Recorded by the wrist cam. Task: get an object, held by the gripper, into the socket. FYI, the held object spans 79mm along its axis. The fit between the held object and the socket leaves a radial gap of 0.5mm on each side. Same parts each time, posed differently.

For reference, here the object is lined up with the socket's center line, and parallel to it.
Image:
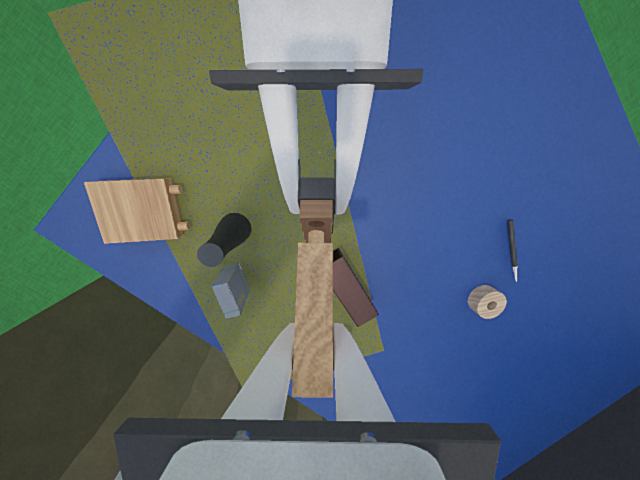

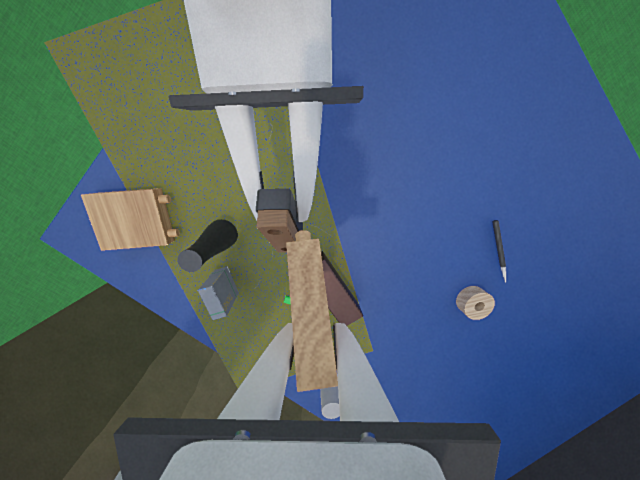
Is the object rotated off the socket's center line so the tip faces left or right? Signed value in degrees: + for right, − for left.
-7
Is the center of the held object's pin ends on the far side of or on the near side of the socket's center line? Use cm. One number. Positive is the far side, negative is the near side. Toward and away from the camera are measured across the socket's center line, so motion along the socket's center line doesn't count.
-0.69
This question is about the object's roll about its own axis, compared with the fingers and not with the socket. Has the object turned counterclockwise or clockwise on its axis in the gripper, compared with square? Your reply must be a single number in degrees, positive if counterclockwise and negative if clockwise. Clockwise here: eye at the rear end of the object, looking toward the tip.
0
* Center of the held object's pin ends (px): [305, 245]
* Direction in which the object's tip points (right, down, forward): [-0.12, -0.91, 0.41]

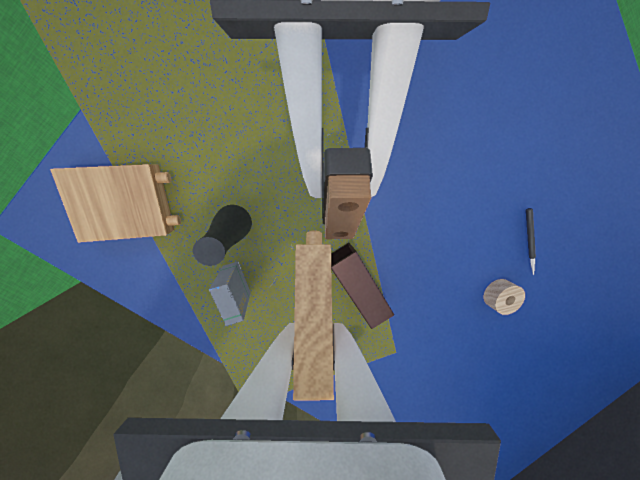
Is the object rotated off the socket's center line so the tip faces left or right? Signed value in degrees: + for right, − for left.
+1
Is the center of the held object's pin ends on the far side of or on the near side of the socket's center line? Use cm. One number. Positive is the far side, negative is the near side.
+2.55
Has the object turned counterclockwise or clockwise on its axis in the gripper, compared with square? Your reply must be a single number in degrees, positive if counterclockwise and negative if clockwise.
0
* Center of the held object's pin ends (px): [315, 241]
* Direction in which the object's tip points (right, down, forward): [-0.01, -0.97, 0.26]

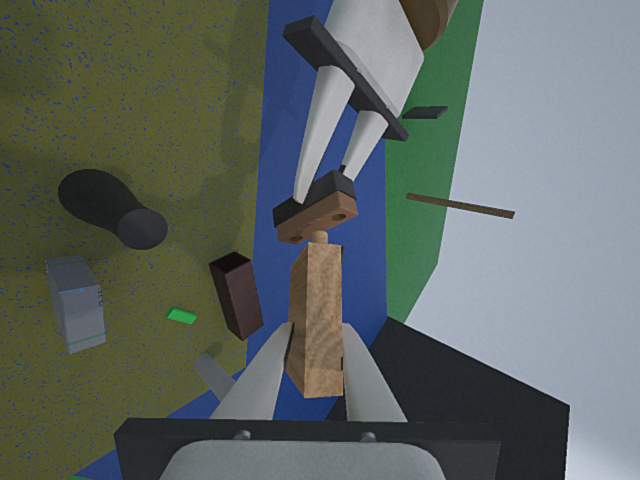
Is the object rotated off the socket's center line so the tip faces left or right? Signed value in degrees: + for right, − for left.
+10
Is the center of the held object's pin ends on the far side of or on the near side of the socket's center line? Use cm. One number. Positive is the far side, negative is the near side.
+0.22
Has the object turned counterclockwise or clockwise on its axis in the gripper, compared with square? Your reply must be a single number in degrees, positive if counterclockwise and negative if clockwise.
-16
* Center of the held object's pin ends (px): [312, 242]
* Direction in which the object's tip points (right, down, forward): [0.01, -0.95, 0.30]

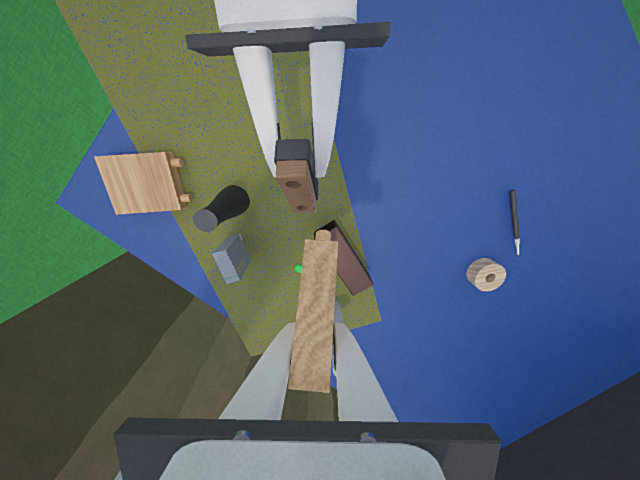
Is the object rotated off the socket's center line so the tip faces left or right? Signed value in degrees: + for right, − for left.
+4
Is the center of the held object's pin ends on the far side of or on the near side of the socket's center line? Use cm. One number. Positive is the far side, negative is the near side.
+0.12
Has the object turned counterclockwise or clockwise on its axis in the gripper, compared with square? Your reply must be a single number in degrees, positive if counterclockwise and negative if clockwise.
+1
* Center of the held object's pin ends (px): [324, 244]
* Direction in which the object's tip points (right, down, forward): [0.08, -0.92, 0.39]

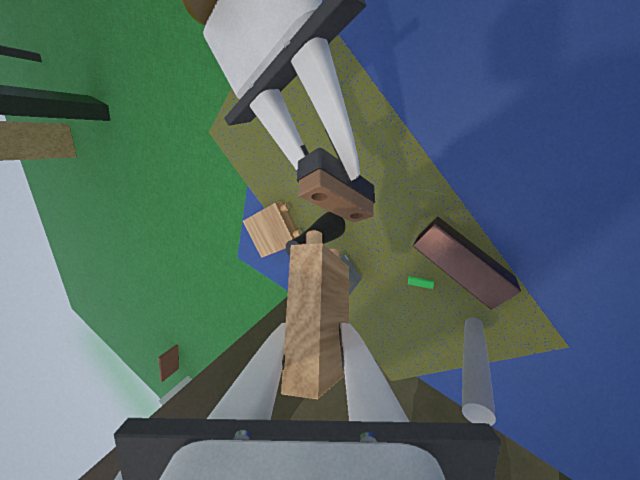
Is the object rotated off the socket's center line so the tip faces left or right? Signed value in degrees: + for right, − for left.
+1
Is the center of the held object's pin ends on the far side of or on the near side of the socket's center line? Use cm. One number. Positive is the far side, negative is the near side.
+0.41
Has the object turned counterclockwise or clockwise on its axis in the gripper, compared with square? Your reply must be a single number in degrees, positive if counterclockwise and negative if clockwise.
+18
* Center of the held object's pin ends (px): [324, 242]
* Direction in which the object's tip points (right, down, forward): [0.03, -0.96, 0.29]

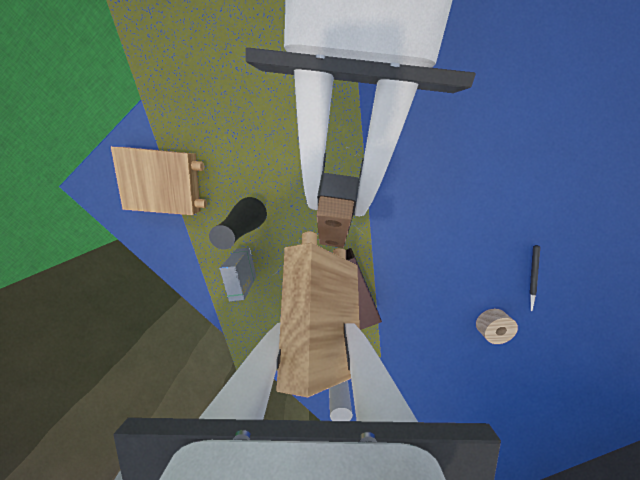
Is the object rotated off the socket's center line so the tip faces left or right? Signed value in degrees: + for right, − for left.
-9
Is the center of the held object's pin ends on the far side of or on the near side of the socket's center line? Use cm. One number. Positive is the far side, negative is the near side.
+0.58
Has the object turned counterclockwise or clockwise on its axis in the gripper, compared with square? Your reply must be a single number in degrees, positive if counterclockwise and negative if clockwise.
+30
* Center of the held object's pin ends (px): [325, 242]
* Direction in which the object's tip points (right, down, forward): [0.01, -0.95, 0.30]

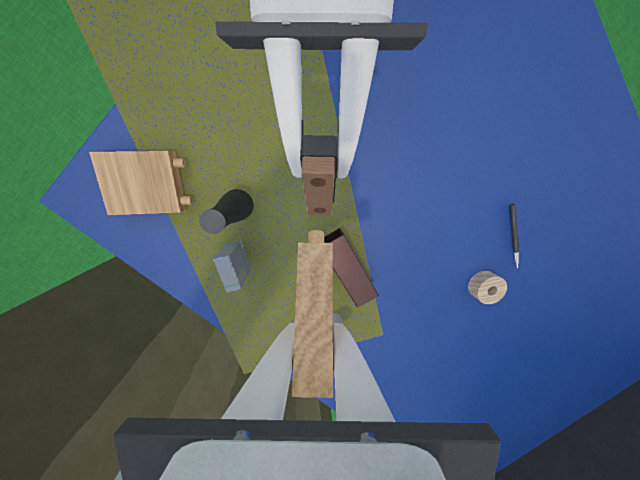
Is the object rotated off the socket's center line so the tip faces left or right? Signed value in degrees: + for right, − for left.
-1
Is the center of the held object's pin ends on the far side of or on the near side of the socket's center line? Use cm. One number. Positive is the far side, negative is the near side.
+0.63
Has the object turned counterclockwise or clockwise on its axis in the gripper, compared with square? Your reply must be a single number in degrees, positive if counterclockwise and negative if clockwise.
0
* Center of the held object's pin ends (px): [317, 242]
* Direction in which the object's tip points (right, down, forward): [0.01, -0.95, 0.30]
